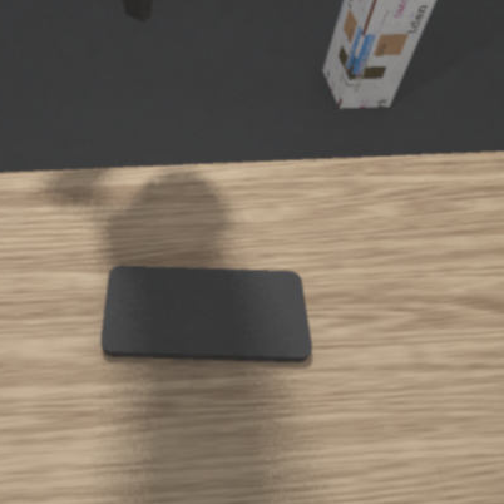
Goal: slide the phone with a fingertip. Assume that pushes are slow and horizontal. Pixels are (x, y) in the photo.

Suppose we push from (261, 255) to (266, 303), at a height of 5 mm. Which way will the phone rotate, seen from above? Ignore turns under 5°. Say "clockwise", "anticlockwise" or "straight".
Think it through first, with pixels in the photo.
In the photo, it goes mostly down.
The center of mass is at (205, 311).
The push's line passes right of the center of mass.
Pushing down, right of the center of mass, turns it clockwise.
Answer: clockwise
